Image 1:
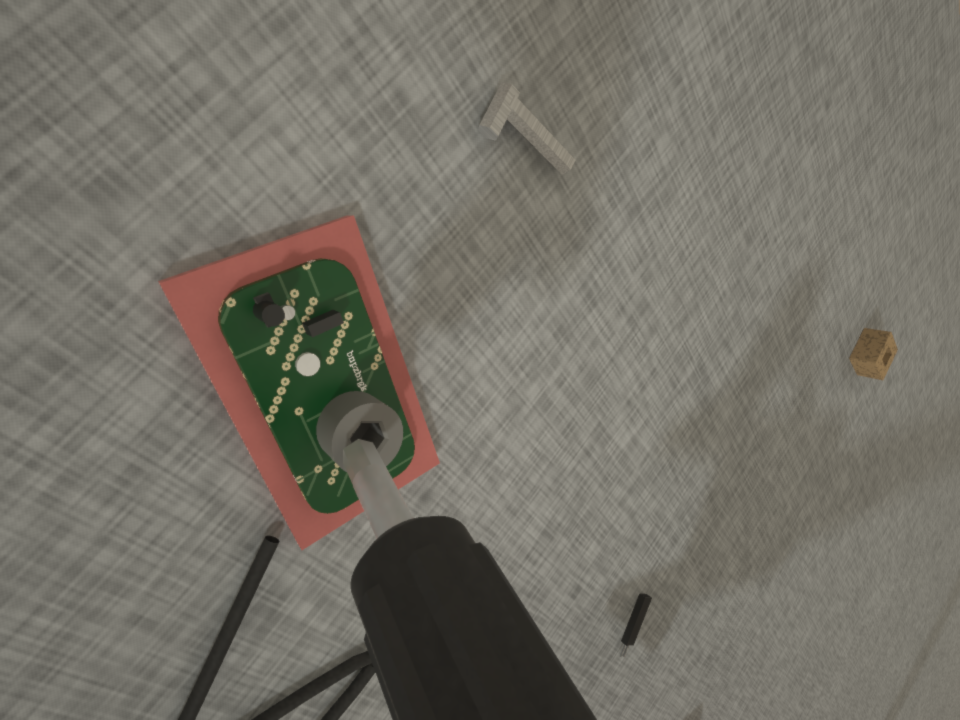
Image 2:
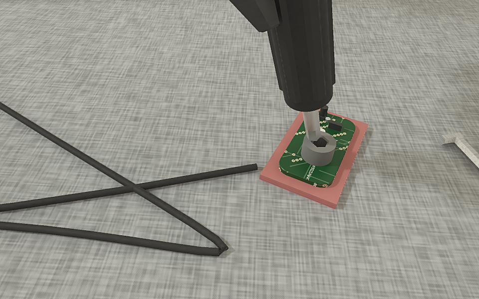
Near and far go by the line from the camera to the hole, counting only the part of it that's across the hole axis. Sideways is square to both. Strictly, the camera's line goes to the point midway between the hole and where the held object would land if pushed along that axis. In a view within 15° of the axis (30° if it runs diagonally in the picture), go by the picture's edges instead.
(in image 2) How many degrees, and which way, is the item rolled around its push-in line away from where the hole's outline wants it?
16.4° clockwise.
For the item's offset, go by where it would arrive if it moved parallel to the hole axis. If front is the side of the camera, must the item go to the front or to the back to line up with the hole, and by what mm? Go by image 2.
To the front, 1 mm.
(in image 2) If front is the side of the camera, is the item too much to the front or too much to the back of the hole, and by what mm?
Too much to the back, 1 mm.
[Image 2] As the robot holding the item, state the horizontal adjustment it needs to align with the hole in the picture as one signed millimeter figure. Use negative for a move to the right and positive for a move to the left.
-4 mm
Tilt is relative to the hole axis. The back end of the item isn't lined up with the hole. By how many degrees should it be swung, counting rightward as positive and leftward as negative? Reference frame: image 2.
+12.1°
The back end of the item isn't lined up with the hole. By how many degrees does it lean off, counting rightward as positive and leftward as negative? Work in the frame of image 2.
-12.1°
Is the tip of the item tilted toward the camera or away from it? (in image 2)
away
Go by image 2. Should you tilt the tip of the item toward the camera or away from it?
toward
